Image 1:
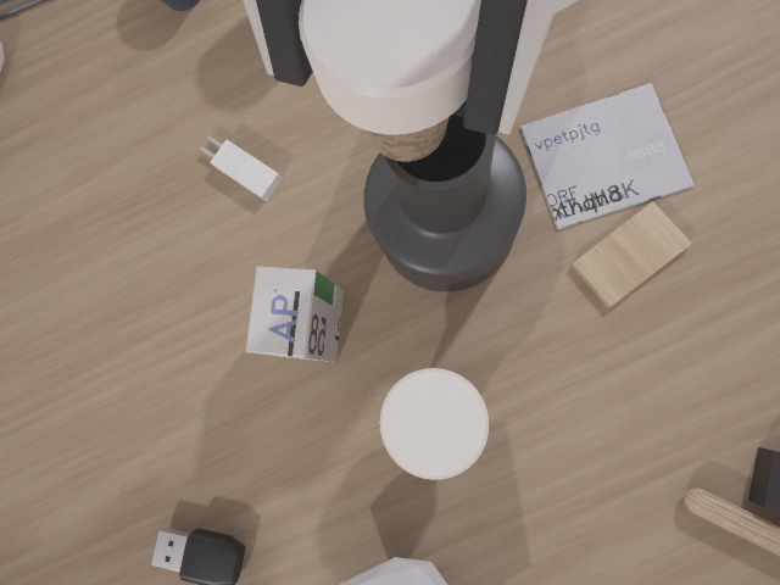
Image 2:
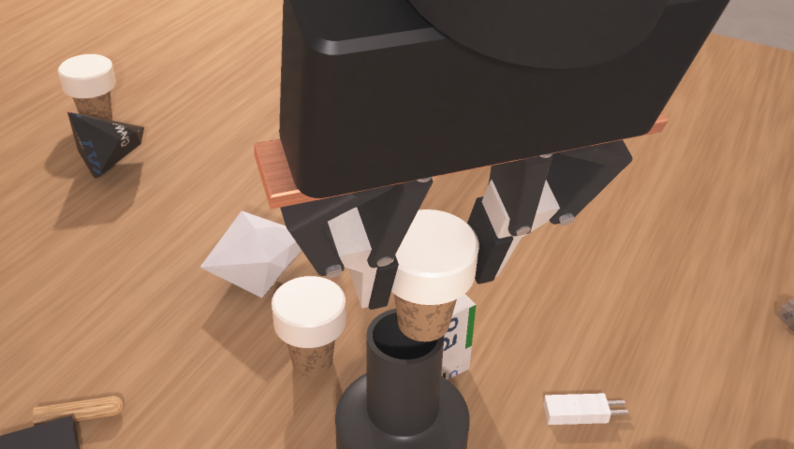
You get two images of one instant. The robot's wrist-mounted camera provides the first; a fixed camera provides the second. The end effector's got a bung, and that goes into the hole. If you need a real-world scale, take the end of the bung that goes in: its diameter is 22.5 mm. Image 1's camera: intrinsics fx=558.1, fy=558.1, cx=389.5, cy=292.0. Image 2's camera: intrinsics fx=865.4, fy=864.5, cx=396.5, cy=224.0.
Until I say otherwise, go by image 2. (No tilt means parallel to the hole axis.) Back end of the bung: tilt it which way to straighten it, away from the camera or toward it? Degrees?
Away from the camera, 3°

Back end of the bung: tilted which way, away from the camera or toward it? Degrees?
Toward the camera, 3°

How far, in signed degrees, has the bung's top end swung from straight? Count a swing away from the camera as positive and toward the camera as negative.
-3°

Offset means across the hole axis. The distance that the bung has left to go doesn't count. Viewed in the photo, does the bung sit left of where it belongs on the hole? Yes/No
No

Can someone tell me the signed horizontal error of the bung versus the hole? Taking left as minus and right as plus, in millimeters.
+6 mm

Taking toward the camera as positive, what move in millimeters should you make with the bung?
3 mm

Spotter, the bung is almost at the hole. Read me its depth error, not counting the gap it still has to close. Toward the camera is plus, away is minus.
-3 mm
